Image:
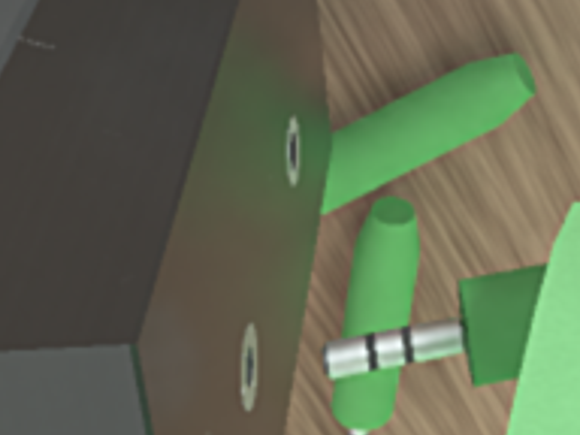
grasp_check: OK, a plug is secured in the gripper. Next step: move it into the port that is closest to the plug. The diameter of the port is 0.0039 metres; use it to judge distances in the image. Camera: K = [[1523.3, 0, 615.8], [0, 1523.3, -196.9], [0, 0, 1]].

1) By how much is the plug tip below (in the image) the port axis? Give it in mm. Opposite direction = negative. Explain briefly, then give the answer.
Tip at (323, 361), port at (249, 367)
Gap along the axis ≈ 7.2 mm
Pushed straight in, it lands at (249, 365)
Its miss has a component of 1.6 px up in the image
Scale that way ≈ 10.92 px/mm
Offset = 1.6 / 10.92 = 0.1 mm
Final answer: -0.1

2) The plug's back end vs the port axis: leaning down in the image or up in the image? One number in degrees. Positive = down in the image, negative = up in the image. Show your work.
Tip at (323, 361)
20 mm back along its center line: (524, 321)
If it were straight, that would be at (528, 350)
The difference has a component of 28.8 px up in the image
At about 10.64 px/mm, that's 28.8 / 10.64 = 2.7 mm
Its back end leans asin(2.7 / 20) = 8° that way, so its tip points down in the image
Final answer: -8

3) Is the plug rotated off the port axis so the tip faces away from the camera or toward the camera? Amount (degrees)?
toward, 6°
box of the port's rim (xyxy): [245, 346, 253, 388]
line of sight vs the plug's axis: 88°
